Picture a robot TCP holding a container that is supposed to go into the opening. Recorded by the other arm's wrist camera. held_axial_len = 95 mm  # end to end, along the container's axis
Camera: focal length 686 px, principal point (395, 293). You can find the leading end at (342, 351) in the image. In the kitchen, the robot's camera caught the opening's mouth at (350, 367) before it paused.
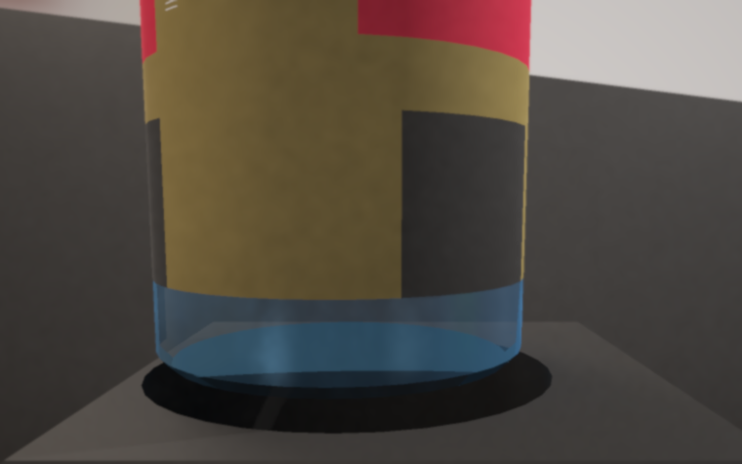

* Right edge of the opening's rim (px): (543, 364)
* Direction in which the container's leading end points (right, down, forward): [0.00, 0.99, 0.14]
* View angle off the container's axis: 77 degrees
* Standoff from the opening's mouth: 2.1 mm
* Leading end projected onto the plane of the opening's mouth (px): (342, 364)
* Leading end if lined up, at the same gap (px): (350, 354)
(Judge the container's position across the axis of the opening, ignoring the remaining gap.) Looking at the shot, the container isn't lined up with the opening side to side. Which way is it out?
Left
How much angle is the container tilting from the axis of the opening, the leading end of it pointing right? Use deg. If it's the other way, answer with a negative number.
0
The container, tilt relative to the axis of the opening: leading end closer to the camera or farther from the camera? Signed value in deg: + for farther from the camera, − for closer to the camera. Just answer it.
0
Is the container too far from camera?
Yes
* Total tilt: 0 degrees
